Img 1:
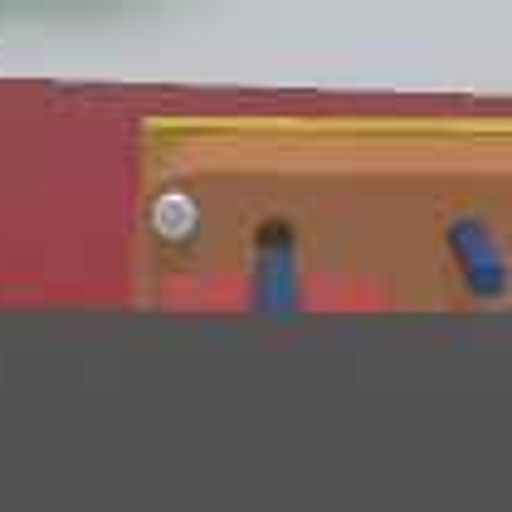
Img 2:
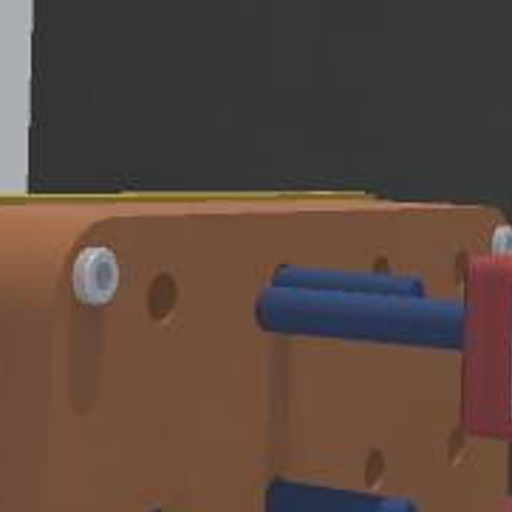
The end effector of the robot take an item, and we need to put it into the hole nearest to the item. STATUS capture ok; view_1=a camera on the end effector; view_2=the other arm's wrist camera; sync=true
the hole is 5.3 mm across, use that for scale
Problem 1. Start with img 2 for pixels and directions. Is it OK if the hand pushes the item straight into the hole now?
Yes. It's lined up and straight, so slide it straight in.
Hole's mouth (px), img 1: [274, 238]
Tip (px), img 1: [274, 267]
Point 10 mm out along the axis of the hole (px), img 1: [274, 261]
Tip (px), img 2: [265, 308]
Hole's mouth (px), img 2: [162, 298]
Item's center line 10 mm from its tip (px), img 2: [358, 316]
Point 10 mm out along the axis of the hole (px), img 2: [248, 306]
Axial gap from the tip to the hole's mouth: 12 mm
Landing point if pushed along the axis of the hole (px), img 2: [162, 299]
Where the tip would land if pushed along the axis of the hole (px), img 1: [274, 239]
